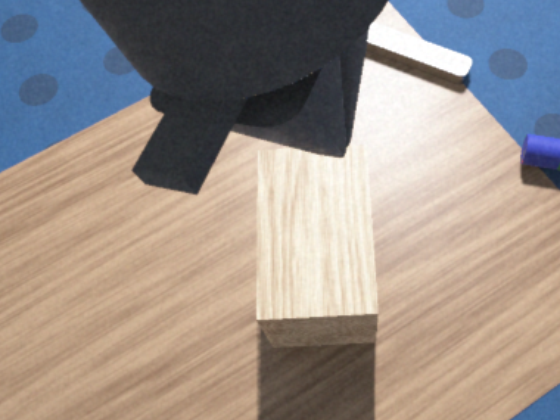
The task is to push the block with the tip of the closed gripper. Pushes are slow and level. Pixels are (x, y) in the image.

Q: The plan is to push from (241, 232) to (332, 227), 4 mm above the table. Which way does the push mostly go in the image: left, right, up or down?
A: right

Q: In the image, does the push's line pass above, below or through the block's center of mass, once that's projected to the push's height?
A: Above it

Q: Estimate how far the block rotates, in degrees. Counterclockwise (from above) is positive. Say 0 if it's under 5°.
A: -31
